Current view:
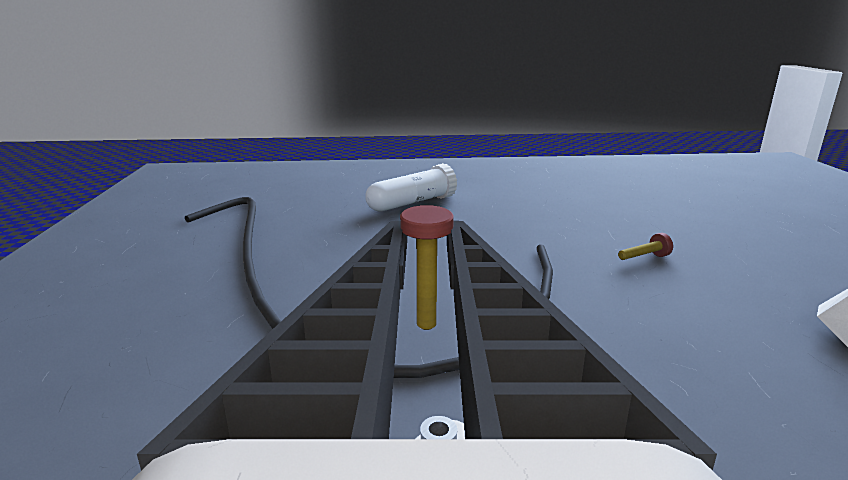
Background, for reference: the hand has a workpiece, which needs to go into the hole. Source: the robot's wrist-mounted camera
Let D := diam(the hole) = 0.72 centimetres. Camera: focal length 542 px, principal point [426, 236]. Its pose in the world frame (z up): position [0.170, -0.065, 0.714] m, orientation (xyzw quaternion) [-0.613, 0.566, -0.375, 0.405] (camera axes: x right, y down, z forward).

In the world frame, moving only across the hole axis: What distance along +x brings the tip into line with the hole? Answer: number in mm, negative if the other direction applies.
-5.9
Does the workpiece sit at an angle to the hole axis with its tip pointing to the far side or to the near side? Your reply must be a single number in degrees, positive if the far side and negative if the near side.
0
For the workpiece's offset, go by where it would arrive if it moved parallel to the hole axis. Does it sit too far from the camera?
Yes.
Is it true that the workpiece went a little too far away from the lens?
Yes
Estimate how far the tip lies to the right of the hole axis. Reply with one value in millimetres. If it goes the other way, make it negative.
-4.4
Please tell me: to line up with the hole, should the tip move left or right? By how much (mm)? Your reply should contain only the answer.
4.4 mm right
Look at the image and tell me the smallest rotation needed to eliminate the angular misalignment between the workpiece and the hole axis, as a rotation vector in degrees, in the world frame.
[0, 0, 0]
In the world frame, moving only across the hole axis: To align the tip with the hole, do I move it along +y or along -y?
-y
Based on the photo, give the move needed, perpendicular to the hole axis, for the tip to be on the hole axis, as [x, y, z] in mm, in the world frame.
[-5.9, -4.8, 0.0]
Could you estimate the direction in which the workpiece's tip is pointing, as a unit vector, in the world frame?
[0.01, 0.00, -1.00]
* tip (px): [426, 326]
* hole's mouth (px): [438, 428]
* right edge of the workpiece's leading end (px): [433, 326]
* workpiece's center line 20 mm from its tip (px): [426, 272]
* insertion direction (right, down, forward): [0.00, 0.92, 0.39]
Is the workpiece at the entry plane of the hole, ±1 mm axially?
no
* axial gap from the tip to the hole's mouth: 37.7 mm
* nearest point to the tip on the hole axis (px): [440, 337]
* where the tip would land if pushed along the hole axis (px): [426, 416]
